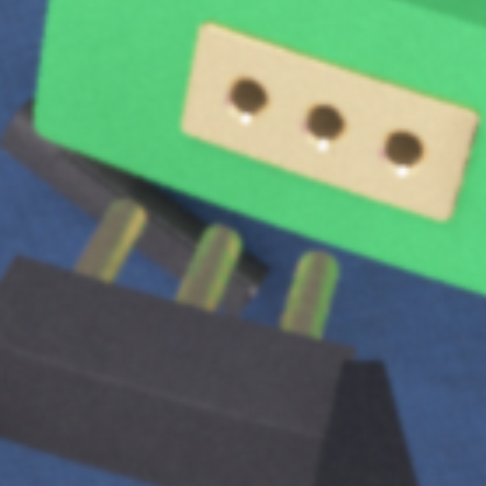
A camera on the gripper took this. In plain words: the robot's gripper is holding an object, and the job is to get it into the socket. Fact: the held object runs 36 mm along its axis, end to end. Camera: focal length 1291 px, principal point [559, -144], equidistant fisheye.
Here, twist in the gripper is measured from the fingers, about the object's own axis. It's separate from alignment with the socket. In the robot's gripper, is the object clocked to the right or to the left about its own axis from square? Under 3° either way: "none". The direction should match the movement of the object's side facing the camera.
Right
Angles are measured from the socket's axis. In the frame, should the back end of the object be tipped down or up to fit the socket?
up
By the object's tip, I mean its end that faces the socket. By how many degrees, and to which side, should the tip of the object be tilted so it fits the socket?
6° to the right
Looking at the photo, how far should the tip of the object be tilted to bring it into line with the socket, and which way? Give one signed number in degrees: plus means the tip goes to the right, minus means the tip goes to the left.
6°
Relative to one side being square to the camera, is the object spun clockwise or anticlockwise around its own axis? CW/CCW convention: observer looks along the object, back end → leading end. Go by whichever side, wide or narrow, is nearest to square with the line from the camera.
Anticlockwise
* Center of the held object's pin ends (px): [222, 242]
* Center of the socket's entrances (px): [323, 125]
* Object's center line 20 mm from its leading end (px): [180, 341]
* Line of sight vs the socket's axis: 30°
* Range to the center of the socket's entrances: 18.8 cm
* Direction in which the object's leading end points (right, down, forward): [0.00, -0.27, 0.96]
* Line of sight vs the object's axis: 36°
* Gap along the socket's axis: 36.3 mm
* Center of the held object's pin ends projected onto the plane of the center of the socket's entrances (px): [307, 121]
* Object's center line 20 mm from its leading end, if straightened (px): [159, 330]
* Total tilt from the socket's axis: 7°
